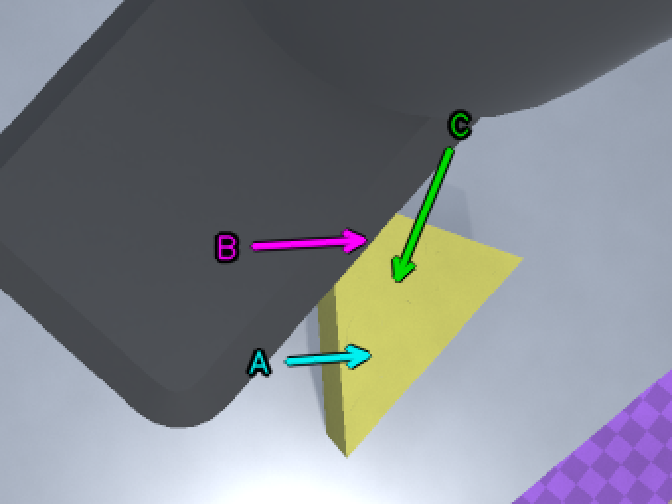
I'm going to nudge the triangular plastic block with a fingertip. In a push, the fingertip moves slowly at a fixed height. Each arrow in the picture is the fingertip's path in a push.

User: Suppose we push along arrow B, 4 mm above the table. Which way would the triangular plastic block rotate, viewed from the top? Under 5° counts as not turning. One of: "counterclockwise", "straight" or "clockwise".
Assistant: clockwise
